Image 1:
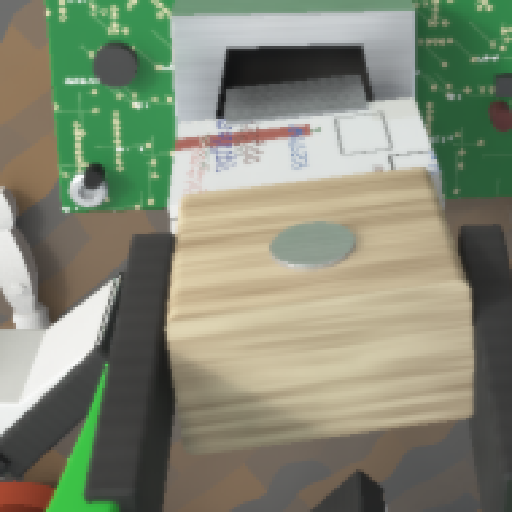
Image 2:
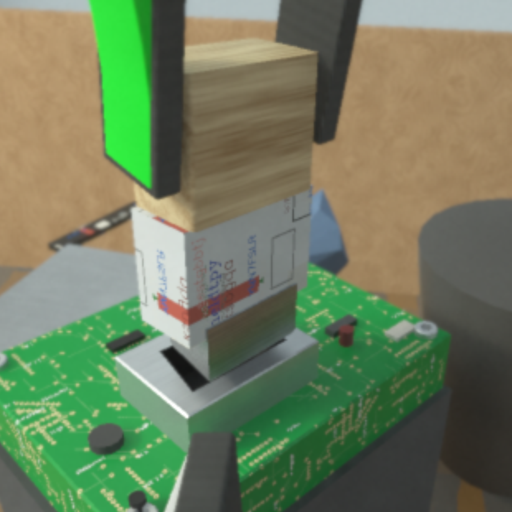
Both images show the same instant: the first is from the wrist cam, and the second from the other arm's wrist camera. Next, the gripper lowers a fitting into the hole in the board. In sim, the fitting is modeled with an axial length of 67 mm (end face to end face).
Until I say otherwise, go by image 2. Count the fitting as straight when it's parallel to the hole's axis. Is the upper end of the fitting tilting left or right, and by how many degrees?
Right, 2 degrees
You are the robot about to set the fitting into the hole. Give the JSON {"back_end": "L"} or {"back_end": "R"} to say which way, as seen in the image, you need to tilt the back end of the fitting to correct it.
{"back_end": "L"}
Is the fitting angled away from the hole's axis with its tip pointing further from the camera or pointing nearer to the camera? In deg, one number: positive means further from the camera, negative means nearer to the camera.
-1
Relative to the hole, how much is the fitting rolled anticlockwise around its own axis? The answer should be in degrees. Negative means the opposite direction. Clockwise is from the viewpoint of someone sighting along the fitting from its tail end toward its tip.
4
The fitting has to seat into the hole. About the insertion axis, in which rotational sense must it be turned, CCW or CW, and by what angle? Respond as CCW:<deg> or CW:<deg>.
CW:4
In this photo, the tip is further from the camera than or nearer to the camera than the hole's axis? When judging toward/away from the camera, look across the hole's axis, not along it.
Nearer
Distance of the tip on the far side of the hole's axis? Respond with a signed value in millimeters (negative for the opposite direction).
-3
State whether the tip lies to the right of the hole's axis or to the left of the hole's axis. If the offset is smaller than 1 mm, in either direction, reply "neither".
Right
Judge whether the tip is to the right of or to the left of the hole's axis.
Right
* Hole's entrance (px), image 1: (295, 95)
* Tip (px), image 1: (297, 126)
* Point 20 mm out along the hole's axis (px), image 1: (297, 145)
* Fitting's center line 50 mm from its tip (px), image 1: (316, 287)
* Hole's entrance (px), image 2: (219, 348)
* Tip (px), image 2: (229, 342)
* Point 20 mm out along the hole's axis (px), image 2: (214, 279)
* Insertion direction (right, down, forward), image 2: [-0.03, 0.85, 0.53]
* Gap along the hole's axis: 4 mm
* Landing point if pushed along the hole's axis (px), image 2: (230, 354)
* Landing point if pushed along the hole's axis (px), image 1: (297, 116)
